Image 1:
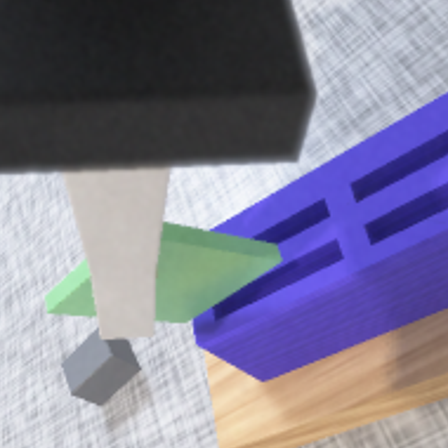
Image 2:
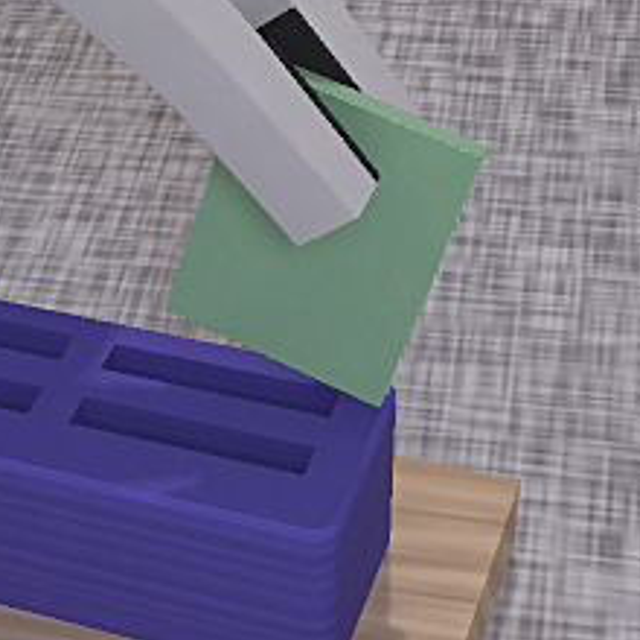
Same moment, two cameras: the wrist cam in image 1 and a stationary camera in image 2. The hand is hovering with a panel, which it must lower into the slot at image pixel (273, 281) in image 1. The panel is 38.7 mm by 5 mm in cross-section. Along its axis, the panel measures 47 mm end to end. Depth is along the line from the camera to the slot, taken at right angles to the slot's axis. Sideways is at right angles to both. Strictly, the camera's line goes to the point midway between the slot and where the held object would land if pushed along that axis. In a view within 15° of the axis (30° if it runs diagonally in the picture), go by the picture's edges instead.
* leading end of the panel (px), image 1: [228, 286]
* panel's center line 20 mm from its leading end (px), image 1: [174, 280]
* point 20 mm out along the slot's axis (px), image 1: [233, 250]
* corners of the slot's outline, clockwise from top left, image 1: [211, 301], [337, 238], [343, 259], [214, 321]
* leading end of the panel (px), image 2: [275, 352]
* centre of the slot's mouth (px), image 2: [219, 379]
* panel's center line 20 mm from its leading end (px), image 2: [312, 251]
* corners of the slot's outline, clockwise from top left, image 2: [114, 343], [342, 390], [330, 417], [100, 368]
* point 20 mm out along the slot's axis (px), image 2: [216, 286]
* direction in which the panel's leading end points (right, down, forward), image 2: [-0.24, 0.80, 0.55]
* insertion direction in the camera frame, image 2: [0.08, 0.76, 0.65]
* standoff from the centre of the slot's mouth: 8.0 mm
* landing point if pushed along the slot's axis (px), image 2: [275, 389]
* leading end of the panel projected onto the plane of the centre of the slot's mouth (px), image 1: [243, 298]
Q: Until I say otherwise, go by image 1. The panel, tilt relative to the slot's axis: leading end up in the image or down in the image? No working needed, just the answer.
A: up
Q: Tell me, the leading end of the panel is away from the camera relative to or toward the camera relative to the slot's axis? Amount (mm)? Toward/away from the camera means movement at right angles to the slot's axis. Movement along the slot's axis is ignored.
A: 4.8 mm away
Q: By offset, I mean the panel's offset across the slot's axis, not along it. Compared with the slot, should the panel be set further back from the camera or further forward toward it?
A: Further forward
